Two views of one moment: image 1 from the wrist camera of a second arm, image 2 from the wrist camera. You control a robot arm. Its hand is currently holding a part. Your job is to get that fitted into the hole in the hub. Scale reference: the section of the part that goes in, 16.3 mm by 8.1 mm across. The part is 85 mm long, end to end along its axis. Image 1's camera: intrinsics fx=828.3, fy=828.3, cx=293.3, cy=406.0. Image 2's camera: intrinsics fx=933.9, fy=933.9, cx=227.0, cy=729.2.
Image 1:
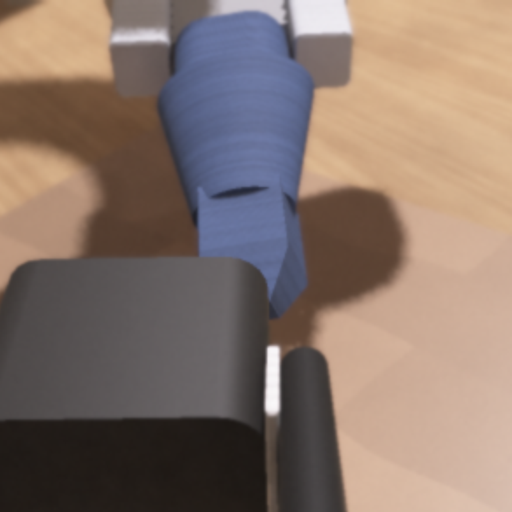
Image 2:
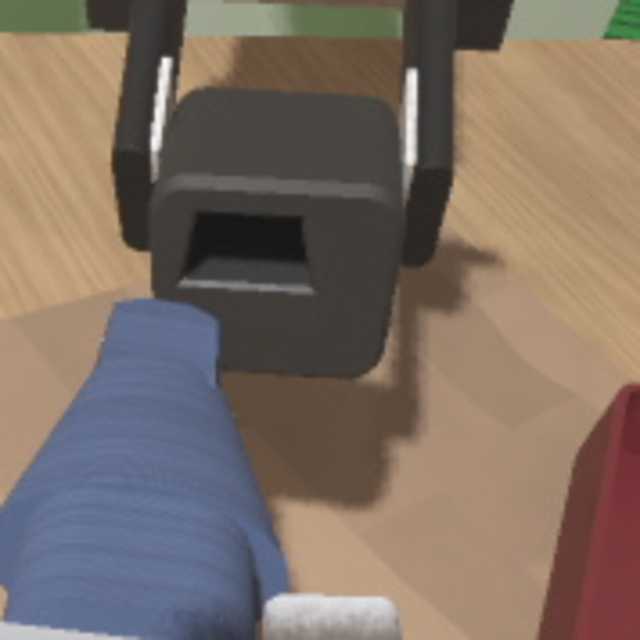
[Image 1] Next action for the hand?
Tilt the part's back end 4.6° right and 5.3° to the far side, pivoting on its leading end. Twist it 7.8° counterclockwise, as seen from its back end. Shift the part 11 mm left and 5 mm to the near side. Then push it straight in.
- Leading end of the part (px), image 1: [251, 313]
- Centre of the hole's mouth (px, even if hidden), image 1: [170, 306]
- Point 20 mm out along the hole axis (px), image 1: [182, 217]
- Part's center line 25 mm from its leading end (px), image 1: [243, 198]
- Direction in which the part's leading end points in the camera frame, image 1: [0.08, 0.79, -0.61]
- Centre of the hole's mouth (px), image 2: [247, 252]
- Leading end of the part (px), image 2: [165, 315]
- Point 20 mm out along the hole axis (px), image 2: [236, 340]
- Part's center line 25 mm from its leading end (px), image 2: [154, 415]
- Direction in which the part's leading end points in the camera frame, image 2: [0.01, -0.74, 0.67]
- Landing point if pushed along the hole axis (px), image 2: [170, 293]
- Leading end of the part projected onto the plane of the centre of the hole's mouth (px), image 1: [250, 339]

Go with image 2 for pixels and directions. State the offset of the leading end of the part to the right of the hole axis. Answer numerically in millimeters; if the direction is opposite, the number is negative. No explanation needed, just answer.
-9

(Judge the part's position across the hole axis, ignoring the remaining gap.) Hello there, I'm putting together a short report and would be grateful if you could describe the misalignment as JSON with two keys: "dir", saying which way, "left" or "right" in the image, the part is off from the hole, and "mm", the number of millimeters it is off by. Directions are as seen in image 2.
{"dir": "left", "mm": 9}
